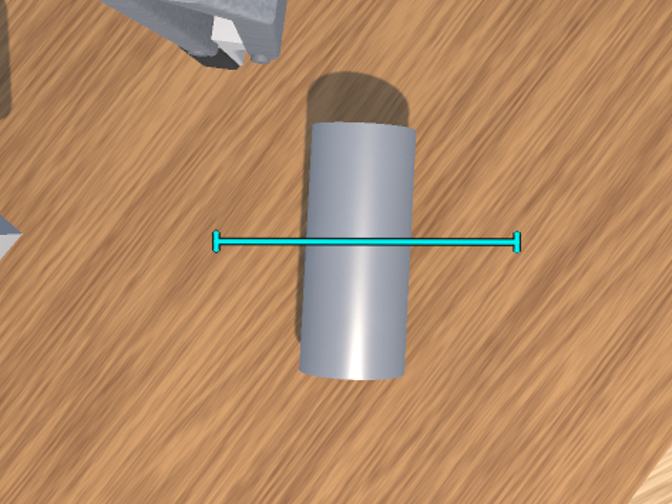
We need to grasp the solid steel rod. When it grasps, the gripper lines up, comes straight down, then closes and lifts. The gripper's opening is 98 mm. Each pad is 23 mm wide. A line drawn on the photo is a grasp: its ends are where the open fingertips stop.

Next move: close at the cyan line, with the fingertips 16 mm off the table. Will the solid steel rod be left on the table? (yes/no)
no
